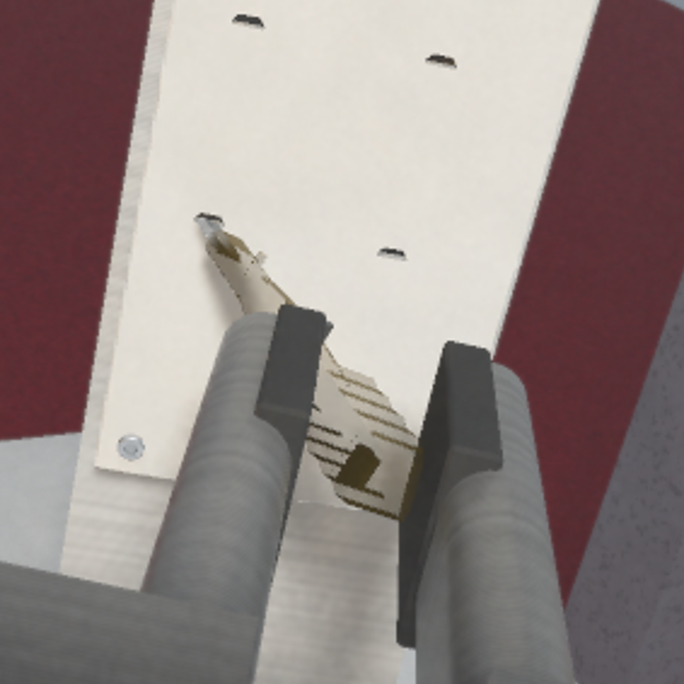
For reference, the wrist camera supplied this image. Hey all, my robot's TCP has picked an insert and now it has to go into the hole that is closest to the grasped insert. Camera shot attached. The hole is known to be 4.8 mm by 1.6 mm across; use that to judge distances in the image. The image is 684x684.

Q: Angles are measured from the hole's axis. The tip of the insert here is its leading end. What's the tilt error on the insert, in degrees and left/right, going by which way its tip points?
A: 20° left
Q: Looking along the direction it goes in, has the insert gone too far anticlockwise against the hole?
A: No
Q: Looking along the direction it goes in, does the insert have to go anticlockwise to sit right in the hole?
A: Yes
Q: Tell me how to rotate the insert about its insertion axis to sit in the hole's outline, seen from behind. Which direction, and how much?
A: Counterclockwise, 20 degrees
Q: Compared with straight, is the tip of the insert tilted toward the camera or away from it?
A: The tip is tilted 4° toward the camera.
